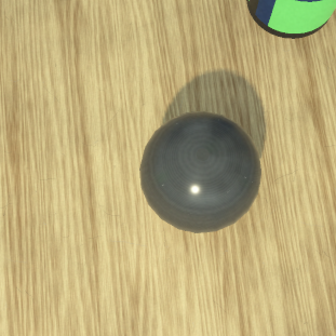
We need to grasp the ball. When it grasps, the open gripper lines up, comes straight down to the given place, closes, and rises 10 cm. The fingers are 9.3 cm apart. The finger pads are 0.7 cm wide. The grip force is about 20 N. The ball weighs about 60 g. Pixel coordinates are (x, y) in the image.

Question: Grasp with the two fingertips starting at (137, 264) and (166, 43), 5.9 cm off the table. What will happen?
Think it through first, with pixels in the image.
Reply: Way in: clear.
Between the pads: nothing. They close 0.7 cm short of it.
Answer: The fingers miss it, and close on air.
